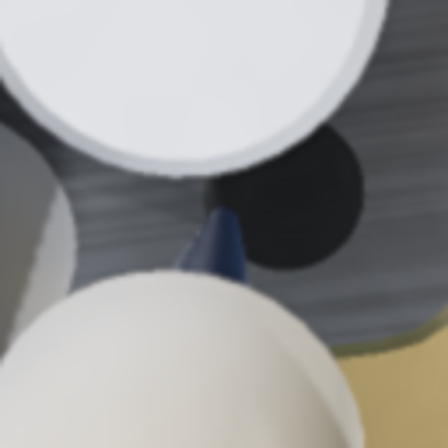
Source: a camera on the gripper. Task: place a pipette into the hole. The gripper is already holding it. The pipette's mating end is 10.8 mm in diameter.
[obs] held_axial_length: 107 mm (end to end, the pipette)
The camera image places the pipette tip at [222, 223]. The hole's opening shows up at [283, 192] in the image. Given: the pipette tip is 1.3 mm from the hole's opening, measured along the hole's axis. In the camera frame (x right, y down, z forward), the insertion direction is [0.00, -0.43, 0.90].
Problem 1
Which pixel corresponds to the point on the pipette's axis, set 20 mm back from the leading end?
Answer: [207, 294]
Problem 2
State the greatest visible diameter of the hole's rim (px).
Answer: 163 px
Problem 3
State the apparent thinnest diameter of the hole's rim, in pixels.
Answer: 159 px
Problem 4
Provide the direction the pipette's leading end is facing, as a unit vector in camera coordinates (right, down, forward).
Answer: [0.00, -0.39, 0.92]
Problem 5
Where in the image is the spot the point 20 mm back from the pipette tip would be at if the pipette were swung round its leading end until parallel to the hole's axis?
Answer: [207, 308]
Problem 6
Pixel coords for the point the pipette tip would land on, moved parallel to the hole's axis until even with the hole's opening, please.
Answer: [223, 218]
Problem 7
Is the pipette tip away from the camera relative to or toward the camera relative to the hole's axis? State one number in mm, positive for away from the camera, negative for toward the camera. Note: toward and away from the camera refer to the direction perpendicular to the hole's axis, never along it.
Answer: 2.6
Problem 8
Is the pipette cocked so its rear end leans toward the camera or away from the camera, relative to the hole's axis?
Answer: toward
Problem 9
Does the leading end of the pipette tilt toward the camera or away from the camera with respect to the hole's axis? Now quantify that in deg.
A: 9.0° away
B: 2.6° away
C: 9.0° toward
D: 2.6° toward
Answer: B
